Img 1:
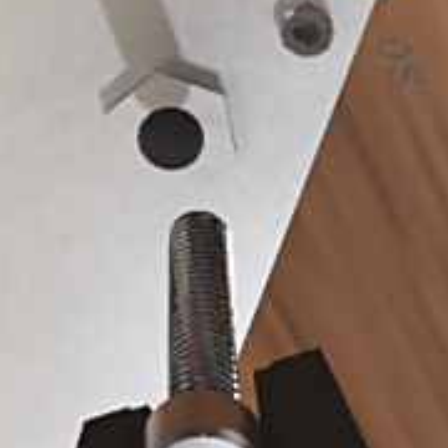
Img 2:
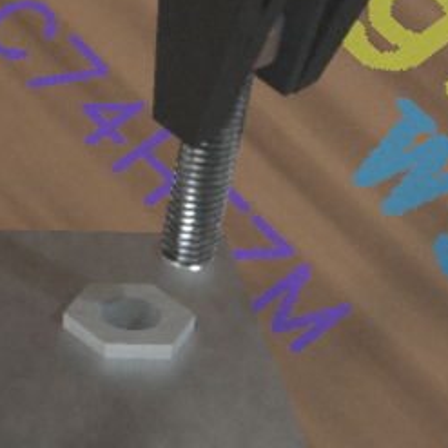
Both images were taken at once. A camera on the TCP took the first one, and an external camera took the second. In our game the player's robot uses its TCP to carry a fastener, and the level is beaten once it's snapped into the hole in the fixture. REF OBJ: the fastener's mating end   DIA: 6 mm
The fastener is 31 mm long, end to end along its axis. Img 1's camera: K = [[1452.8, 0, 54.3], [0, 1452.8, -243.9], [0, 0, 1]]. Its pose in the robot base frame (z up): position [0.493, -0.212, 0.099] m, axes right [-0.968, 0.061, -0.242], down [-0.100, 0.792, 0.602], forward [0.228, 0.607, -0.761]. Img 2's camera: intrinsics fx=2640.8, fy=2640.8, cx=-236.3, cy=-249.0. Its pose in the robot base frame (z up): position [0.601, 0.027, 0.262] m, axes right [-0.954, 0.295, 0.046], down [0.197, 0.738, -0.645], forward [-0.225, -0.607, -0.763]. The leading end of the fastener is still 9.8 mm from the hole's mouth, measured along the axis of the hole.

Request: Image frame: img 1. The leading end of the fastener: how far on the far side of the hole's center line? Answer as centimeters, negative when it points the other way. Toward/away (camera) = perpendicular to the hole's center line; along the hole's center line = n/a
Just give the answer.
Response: 0.5

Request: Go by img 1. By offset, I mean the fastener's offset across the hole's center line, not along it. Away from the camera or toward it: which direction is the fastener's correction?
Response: Toward the camera.

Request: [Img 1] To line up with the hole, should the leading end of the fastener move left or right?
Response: Left

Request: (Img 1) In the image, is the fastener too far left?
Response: No

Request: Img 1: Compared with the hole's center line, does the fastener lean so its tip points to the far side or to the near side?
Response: Near side

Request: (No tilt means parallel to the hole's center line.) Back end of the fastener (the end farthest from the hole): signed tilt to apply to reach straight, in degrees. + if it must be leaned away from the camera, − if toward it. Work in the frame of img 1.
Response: -8°

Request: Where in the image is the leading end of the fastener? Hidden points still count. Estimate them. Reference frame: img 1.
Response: (199, 234)

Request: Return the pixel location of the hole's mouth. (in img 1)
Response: (170, 138)

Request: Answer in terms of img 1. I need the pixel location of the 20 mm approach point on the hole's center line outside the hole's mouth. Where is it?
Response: (167, 229)

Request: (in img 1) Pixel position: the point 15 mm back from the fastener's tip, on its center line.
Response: (201, 339)

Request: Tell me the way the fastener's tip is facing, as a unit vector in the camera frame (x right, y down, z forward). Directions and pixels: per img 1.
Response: [0.08, -0.29, 0.95]

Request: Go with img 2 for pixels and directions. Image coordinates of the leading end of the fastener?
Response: (186, 254)

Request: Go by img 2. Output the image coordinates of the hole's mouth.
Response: (129, 313)

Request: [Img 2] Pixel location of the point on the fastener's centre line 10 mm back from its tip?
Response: (202, 177)

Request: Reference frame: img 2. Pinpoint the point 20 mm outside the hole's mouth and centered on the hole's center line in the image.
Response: (145, 148)

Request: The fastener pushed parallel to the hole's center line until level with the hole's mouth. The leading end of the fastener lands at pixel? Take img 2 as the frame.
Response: (178, 335)

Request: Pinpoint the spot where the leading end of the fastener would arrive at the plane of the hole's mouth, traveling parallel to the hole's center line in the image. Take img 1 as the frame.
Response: (199, 190)

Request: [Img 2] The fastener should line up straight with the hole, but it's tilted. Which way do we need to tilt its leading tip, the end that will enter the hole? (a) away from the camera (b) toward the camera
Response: b
